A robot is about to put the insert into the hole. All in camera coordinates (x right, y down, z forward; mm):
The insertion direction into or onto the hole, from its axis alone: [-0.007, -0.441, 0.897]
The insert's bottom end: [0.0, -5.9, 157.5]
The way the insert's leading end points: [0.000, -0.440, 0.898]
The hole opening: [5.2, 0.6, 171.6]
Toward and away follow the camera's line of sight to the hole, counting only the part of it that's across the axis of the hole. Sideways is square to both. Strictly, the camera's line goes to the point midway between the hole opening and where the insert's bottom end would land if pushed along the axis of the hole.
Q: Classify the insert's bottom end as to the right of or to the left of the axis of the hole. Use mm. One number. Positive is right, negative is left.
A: -4.7
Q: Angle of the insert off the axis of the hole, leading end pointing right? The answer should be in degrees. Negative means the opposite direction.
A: 0
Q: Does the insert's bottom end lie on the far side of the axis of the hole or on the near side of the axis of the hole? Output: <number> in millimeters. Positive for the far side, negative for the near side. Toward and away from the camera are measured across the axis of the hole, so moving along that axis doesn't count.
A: -12.3
